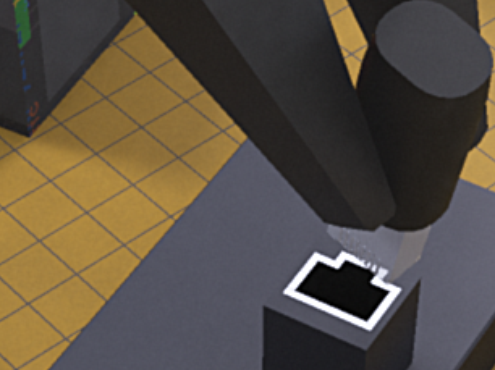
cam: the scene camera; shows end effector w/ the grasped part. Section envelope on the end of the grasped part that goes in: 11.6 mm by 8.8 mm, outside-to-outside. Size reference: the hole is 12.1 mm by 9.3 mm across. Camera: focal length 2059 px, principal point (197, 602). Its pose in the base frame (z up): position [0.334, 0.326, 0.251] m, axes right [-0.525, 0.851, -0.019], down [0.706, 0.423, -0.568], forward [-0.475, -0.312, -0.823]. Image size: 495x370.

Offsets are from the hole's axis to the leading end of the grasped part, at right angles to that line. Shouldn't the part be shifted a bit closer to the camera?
No
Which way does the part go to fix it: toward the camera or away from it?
Away from the camera, 2 mm.
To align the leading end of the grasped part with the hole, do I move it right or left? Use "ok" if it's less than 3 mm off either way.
Left
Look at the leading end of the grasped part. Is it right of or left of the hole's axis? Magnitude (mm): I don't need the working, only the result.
Right, 4 mm
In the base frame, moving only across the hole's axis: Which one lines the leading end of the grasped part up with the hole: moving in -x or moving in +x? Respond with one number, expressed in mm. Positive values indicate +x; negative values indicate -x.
0
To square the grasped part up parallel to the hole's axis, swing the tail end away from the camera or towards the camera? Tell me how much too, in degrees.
Away, 11 degrees
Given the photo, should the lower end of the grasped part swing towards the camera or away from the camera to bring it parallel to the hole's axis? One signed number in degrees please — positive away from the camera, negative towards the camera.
-11
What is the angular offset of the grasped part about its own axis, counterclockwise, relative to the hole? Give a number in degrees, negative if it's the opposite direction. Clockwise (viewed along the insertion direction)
-13
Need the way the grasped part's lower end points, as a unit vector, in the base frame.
[-0.11, -0.20, -0.97]
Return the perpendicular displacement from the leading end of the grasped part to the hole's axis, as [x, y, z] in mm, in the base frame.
[0.0, -4.3, 0.0]
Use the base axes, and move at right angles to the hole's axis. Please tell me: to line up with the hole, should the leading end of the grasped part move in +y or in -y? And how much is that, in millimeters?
-y, 4 mm
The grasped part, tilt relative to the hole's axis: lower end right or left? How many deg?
Left, 7 degrees
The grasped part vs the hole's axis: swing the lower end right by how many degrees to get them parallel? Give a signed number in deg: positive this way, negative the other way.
7
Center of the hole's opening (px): (342, 291)
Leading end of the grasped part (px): (372, 246)
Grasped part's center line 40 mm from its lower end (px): (429, 64)
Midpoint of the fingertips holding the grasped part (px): (410, 185)
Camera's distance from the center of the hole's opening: 30.0 cm
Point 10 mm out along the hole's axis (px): (345, 241)
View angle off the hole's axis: 43 degrees
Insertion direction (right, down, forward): [0.02, 0.57, 0.82]
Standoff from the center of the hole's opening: 11 mm
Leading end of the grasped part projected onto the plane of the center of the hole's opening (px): (368, 302)
